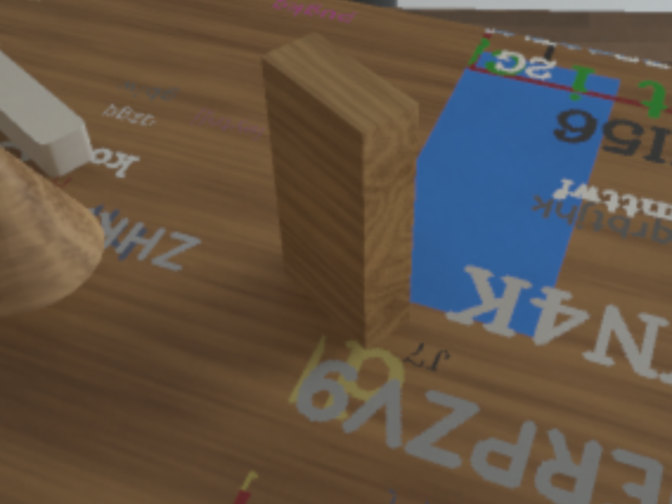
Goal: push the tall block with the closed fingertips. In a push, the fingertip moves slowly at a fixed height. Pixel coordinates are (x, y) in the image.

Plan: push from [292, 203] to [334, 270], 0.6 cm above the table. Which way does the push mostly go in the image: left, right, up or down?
down

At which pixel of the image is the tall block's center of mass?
[341, 200]

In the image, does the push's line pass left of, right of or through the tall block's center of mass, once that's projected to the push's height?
Through it

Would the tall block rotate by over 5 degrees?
No
